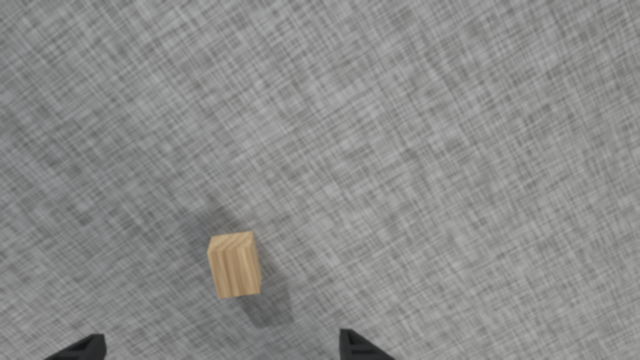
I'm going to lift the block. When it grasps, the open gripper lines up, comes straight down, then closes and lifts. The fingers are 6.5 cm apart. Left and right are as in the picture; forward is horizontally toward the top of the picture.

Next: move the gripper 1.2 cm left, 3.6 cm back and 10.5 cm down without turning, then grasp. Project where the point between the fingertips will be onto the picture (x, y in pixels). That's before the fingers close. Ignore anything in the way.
[230, 255]

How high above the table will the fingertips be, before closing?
0.3 cm

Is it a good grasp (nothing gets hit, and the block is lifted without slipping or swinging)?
Yes

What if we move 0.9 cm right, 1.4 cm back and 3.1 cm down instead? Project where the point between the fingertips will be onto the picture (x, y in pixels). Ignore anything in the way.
[262, 309]

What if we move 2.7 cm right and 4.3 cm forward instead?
[321, 198]

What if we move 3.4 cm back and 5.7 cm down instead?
[246, 310]
